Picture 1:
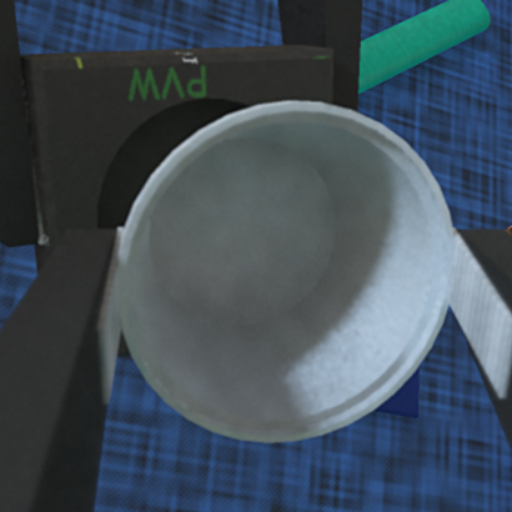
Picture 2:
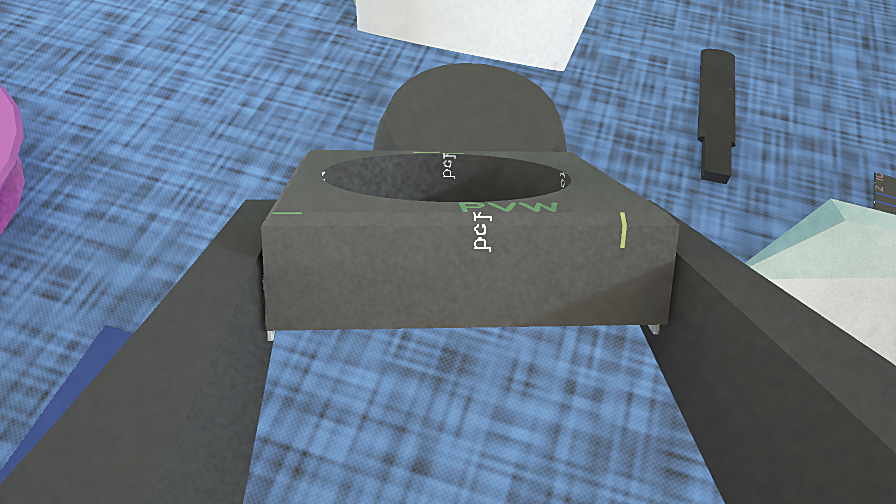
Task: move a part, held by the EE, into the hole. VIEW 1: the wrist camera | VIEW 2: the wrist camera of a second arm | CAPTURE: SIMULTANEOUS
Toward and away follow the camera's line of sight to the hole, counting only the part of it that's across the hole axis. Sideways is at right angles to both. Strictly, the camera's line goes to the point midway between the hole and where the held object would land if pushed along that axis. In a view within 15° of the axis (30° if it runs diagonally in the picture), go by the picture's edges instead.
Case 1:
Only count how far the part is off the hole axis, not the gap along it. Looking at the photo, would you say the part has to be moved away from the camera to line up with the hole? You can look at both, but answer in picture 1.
Yes
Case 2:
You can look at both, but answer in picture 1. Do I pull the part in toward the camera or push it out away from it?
Push it out away from the camera, 2.3 mm.
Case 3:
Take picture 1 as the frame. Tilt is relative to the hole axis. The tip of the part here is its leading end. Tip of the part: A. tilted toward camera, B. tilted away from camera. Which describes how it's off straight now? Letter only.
B
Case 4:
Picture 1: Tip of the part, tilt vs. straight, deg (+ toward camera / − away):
-8.4°
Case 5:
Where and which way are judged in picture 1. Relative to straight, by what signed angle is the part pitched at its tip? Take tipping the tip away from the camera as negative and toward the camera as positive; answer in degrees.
-8.4°
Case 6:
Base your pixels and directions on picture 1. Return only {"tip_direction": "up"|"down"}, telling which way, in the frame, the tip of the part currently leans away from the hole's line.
{"tip_direction": "up"}
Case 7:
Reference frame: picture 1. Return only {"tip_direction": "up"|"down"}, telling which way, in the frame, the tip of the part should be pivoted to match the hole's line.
{"tip_direction": "down"}
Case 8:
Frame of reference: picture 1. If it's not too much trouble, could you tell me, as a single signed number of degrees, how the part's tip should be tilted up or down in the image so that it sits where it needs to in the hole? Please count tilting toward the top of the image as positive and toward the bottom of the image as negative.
-4.6°
